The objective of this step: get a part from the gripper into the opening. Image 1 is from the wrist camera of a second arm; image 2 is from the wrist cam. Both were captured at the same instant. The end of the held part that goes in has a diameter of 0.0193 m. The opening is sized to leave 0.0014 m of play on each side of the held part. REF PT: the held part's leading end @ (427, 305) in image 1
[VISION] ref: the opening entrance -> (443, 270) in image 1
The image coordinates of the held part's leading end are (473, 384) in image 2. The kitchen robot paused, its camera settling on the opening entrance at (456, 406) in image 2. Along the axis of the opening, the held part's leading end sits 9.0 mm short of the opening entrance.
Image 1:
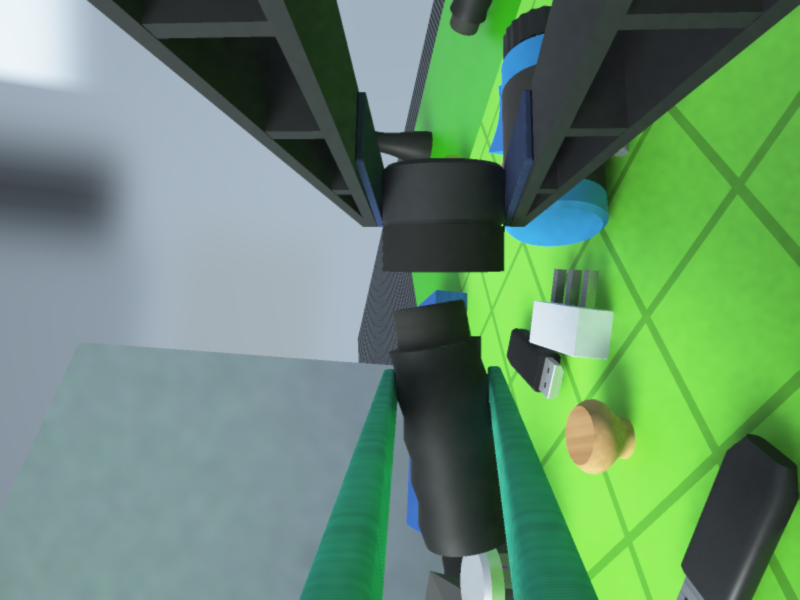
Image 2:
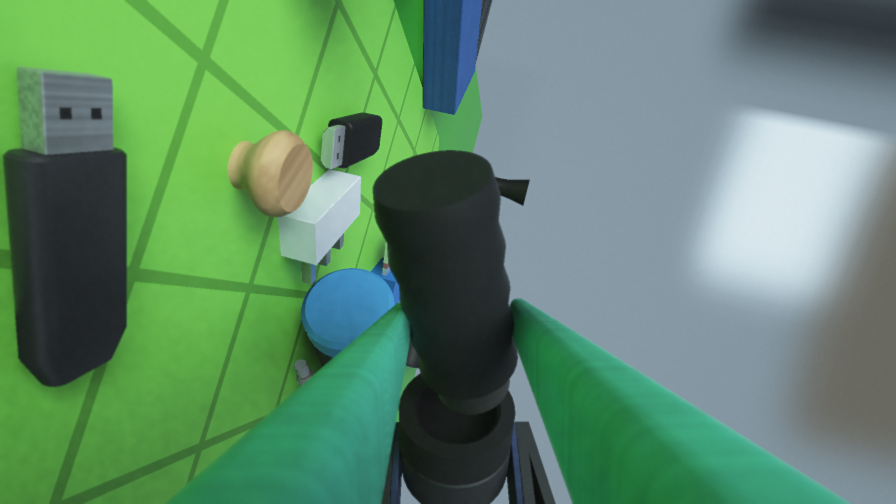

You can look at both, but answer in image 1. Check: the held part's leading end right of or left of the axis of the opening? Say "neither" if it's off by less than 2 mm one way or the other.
Left

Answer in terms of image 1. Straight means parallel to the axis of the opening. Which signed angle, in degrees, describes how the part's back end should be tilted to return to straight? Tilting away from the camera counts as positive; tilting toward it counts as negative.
+4°

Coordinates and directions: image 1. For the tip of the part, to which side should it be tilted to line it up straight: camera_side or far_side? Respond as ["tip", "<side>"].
["tip", "camera_side"]

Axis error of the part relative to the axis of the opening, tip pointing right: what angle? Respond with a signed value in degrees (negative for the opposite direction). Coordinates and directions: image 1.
-10

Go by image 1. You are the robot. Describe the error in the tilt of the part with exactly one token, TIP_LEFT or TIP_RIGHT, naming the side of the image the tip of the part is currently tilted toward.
TIP_LEFT
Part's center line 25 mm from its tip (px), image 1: (444, 399)
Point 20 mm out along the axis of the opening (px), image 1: (442, 346)
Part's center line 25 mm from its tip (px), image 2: (459, 315)
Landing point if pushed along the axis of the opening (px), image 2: (471, 407)
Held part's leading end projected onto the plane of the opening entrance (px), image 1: (428, 270)
